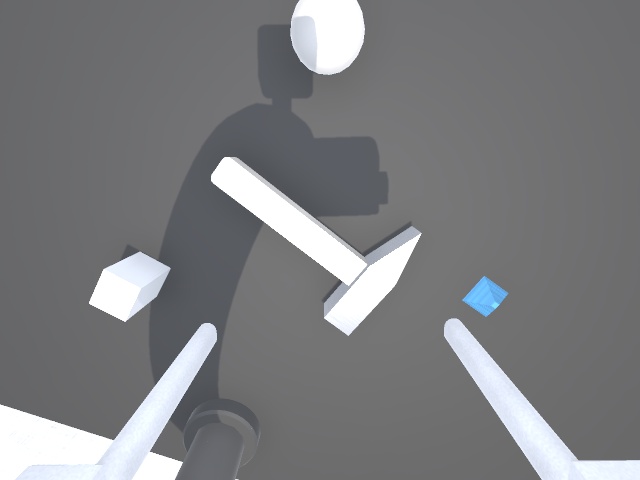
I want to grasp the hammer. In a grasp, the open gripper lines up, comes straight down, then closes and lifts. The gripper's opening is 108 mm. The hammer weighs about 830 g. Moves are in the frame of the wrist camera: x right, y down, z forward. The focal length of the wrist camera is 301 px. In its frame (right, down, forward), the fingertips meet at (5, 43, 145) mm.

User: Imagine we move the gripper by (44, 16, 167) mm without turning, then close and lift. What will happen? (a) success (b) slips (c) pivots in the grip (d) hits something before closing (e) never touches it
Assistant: c

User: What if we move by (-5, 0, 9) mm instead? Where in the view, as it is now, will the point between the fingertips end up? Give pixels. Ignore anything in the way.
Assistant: (318, 324)

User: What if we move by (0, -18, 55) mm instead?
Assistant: (326, 277)
